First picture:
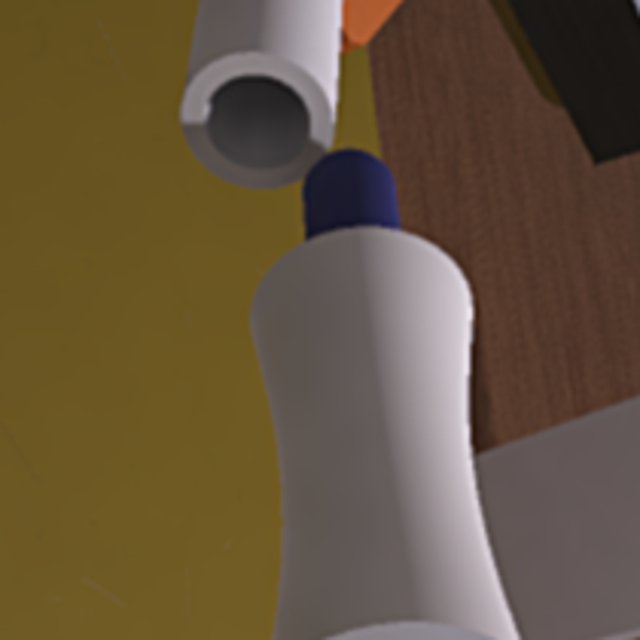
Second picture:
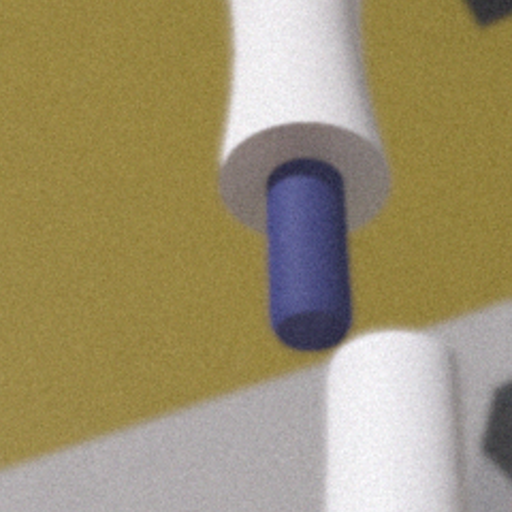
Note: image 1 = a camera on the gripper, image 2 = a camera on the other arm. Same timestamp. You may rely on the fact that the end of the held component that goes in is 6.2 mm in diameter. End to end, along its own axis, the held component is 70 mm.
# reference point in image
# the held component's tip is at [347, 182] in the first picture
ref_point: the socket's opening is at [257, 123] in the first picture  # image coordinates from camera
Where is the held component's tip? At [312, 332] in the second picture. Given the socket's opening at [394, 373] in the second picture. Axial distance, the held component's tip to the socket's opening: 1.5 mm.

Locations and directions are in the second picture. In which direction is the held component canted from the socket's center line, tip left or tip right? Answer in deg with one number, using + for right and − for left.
3
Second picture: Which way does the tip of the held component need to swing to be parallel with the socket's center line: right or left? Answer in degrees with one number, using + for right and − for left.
-3
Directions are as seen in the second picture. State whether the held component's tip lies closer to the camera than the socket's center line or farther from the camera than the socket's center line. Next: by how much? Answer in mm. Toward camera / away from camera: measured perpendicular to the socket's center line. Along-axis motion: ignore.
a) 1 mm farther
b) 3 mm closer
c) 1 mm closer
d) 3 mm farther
b
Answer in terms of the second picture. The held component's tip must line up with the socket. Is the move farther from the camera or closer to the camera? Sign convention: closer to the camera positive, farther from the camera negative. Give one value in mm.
-3
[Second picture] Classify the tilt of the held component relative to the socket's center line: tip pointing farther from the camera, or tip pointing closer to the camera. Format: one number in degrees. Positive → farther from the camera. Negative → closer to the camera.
4
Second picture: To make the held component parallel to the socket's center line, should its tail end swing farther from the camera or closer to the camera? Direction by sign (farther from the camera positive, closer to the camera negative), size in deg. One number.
4
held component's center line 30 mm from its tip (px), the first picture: [380, 516]
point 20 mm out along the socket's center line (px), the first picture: [234, 327]
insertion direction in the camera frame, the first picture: [0.03, -0.80, 0.59]
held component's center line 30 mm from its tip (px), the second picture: [298, 37]
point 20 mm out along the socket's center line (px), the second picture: [388, 181]
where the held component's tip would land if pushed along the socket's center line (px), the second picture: [311, 348]
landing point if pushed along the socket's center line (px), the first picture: [348, 169]
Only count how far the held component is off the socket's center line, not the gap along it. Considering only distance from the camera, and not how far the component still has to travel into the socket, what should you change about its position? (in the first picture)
Move it closer to the camera
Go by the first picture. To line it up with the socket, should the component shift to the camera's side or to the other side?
the camera's side
